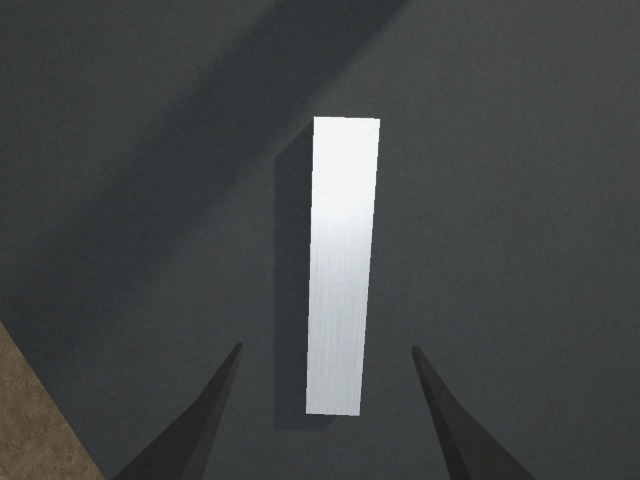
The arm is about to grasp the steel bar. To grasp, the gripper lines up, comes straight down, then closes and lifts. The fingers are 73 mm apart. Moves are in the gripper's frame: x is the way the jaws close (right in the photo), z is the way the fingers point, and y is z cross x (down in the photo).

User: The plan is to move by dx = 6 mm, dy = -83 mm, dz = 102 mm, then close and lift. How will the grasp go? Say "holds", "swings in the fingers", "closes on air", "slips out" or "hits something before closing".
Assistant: swings in the fingers

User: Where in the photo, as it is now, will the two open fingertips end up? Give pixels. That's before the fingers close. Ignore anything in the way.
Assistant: (279, 140) and (398, 140)

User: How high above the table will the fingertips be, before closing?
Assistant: 11 mm

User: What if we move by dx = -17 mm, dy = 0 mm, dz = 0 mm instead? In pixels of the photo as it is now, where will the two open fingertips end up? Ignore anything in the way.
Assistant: (203, 347) and (372, 349)

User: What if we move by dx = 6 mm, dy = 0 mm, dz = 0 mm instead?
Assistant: (256, 347) and (426, 350)
